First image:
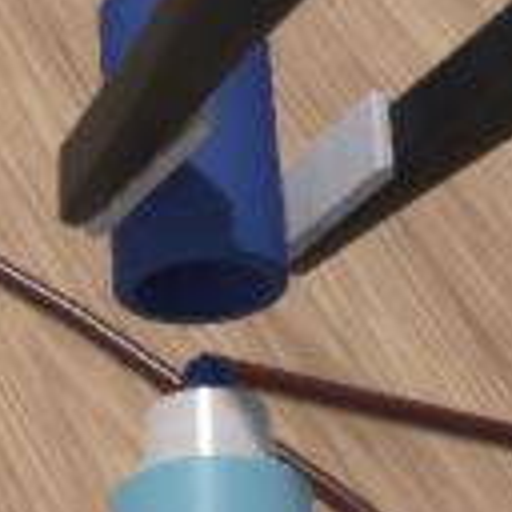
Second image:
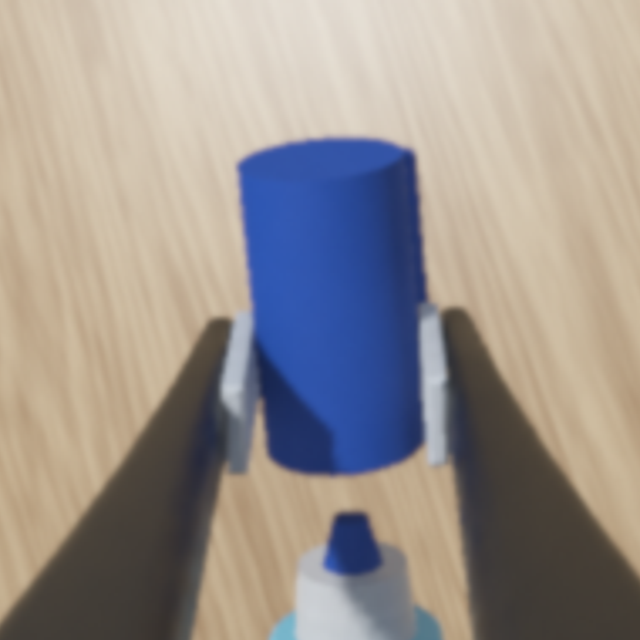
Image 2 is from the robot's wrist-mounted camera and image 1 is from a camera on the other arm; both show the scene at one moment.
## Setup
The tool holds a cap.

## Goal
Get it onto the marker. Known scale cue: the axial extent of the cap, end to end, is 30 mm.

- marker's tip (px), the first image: (205, 364)
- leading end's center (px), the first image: (202, 290)
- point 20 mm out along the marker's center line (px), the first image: (197, 172)
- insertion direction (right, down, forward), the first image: [0.06, 0.90, -0.44]
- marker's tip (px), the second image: (350, 516)
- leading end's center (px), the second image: (347, 444)
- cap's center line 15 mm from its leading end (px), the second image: (333, 302)
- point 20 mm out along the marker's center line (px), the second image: (341, 326)
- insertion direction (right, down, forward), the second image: [0.04, 0.98, 0.19]
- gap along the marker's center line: 7.6 mm
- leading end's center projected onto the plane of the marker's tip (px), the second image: (350, 516)
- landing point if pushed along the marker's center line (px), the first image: (205, 365)
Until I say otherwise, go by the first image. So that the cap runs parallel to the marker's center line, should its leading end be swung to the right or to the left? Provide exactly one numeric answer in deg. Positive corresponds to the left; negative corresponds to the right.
2
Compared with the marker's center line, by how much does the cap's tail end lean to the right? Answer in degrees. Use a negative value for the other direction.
-2
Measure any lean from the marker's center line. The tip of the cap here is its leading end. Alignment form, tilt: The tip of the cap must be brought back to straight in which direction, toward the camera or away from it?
The tip must be brought back 2° toward the camera.
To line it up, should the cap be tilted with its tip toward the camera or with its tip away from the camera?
Tilt it 2° with its tip toward the camera.
